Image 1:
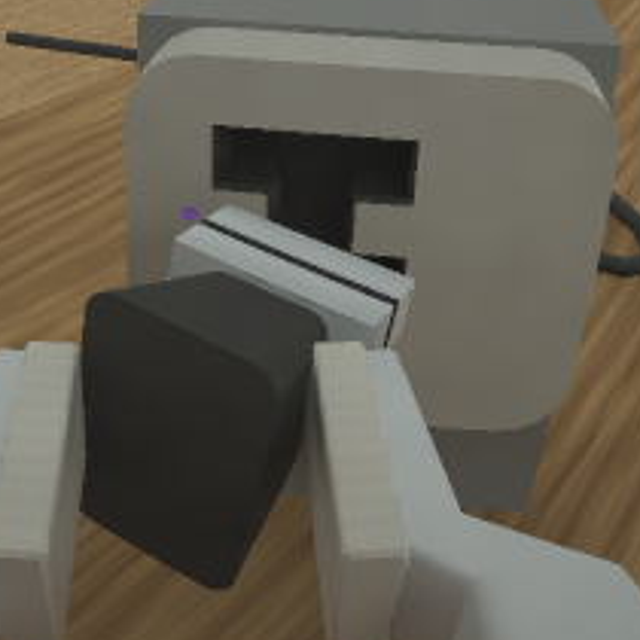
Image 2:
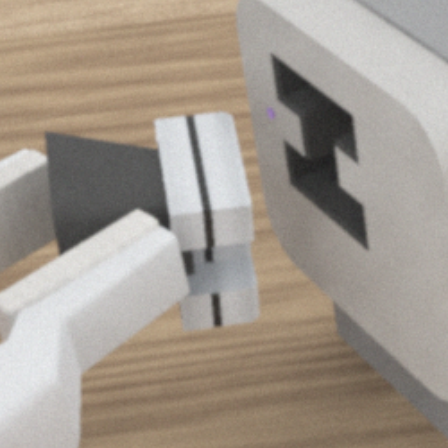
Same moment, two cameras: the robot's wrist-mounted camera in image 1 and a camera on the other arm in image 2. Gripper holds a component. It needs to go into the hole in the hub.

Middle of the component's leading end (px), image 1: x=303, y=324
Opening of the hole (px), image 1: x=309, y=224
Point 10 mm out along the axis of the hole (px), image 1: x=301, y=263
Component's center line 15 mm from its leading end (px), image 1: x=238, y=383
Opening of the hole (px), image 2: x=319, y=151
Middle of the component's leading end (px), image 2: x=245, y=215
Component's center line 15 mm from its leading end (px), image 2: x=152, y=227
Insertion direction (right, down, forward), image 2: [0.82, -0.37, 0.43]
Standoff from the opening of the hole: 15.3 mm
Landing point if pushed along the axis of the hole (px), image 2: x=326, y=181
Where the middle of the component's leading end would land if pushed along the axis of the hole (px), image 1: x=317, y=259
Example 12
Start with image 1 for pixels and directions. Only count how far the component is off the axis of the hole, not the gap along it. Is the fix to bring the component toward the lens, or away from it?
Toward the lens, 5.1 mm.
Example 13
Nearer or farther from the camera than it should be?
farther
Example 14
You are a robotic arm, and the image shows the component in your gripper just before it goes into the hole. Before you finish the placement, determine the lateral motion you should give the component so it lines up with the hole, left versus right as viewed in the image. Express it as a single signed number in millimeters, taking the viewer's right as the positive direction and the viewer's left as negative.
-1.9 mm
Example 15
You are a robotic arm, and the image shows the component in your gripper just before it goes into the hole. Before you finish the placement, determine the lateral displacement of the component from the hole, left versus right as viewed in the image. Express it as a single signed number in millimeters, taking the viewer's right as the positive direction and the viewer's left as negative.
+1.9 mm
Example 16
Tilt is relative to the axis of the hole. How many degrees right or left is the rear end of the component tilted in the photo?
22° left.
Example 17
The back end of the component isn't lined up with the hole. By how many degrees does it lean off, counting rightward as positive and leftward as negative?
-22°
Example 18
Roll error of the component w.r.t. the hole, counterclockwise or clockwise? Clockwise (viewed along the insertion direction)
Clockwise
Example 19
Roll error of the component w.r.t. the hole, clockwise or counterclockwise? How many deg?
7 degrees clockwise
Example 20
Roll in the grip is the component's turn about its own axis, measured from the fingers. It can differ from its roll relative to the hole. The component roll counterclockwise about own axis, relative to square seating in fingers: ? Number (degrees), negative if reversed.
-9
